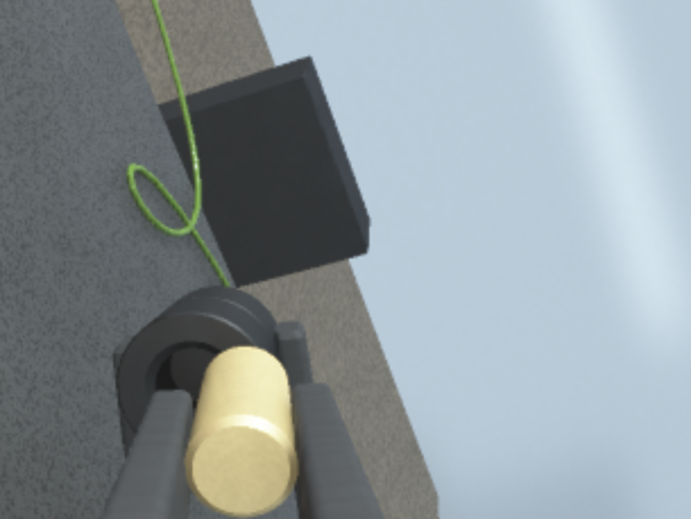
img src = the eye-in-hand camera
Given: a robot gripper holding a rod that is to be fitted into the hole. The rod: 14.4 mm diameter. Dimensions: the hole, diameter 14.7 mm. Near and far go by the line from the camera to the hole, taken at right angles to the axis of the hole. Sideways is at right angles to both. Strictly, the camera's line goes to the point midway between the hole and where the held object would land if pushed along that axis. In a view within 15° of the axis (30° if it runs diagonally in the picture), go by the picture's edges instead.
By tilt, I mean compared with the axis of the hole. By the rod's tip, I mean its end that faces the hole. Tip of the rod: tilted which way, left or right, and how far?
5° to the left

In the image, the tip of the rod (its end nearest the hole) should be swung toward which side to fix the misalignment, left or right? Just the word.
right

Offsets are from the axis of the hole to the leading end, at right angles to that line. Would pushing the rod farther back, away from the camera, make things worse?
No

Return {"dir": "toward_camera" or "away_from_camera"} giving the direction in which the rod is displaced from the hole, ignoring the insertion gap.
{"dir": "toward_camera"}

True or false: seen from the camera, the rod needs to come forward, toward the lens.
False

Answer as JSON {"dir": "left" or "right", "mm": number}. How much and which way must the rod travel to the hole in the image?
{"dir": "left", "mm": 8}

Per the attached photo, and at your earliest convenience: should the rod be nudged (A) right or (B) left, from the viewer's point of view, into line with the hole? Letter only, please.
B
